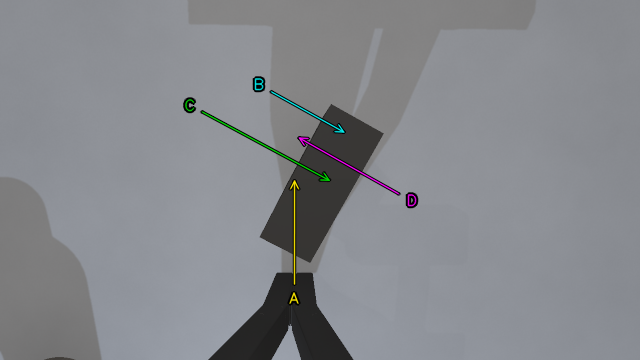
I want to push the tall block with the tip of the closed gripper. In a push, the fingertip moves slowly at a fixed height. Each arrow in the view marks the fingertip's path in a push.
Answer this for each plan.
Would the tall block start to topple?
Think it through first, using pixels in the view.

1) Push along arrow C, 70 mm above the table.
Center of mass: (318, 165)
Path: (202, 111) to (329, 180)
The push is 70 mm up, and the edge of the base is 7 mm past the center of mass.
Tipping takes table friction over about 0.1, and most tables have more.
Answer: Yes
